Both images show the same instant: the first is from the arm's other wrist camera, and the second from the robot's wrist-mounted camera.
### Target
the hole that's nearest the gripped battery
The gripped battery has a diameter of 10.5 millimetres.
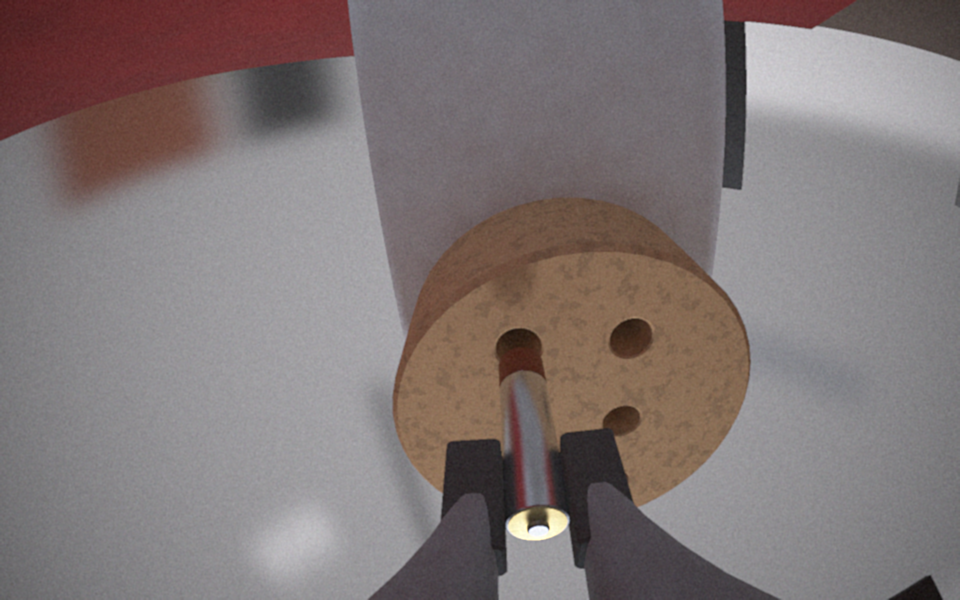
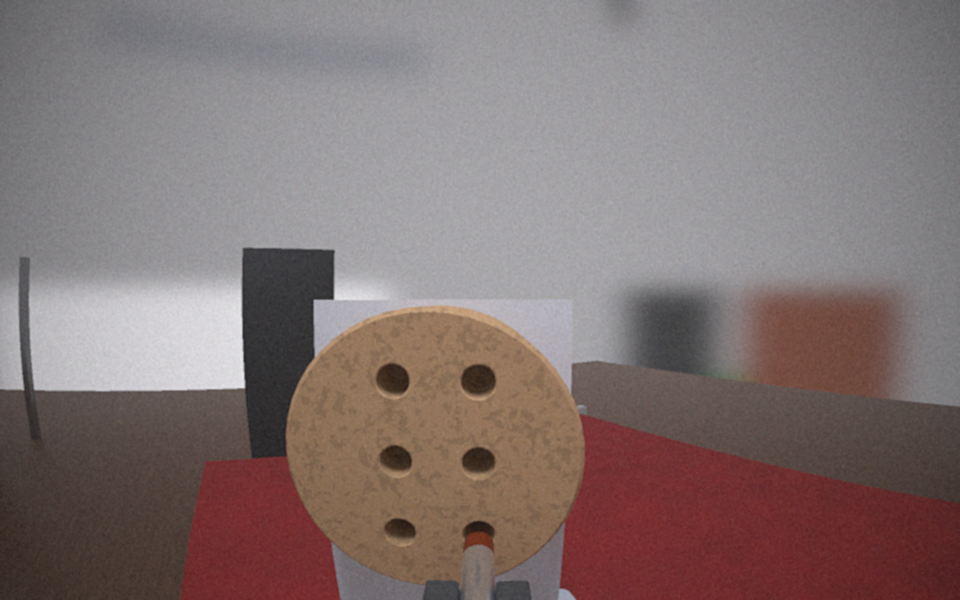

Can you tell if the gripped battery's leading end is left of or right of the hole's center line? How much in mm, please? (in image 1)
0.0 mm
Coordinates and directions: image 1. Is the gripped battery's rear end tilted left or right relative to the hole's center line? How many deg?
0°
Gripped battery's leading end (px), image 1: (520, 364)
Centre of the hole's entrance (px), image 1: (518, 348)
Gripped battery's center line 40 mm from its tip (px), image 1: (536, 505)
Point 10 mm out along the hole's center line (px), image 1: (521, 373)
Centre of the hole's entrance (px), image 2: (478, 535)
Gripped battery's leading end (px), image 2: (478, 543)
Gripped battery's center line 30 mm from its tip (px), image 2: (477, 594)
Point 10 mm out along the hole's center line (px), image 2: (478, 549)
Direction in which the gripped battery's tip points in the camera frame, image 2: [0.00, -0.02, 1.00]
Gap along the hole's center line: 6.5 mm
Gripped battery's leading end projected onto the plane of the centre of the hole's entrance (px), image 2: (478, 534)
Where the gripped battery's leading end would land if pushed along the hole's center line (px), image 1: (518, 349)
